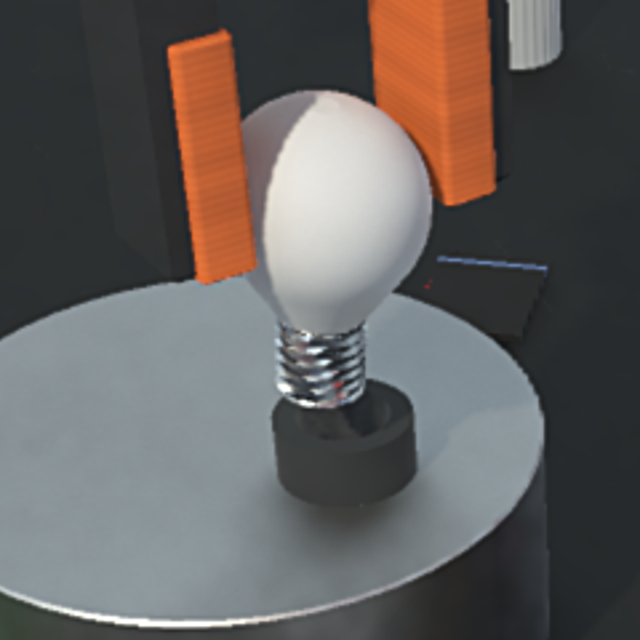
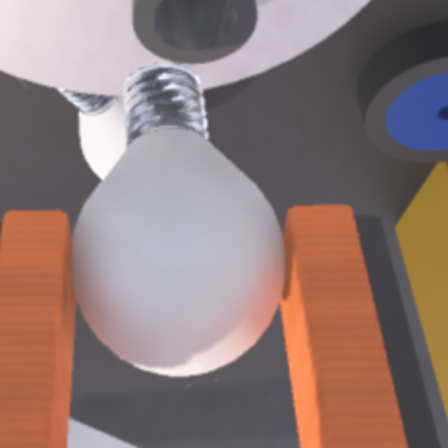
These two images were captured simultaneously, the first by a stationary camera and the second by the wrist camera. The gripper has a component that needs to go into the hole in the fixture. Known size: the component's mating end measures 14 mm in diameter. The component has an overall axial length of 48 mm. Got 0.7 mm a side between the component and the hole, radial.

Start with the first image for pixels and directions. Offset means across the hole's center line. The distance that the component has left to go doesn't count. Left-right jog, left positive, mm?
-3 mm

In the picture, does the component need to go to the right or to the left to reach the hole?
It needs to go to the right.

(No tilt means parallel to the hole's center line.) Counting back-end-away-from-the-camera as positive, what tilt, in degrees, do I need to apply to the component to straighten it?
4 degrees

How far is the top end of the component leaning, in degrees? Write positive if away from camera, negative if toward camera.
-4°

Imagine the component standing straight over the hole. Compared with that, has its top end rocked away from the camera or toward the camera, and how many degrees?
Toward the camera, 4 degrees.

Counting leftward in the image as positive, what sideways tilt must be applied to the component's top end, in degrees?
5°

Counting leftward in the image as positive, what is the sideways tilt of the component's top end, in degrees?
-5°

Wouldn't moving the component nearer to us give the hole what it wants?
No
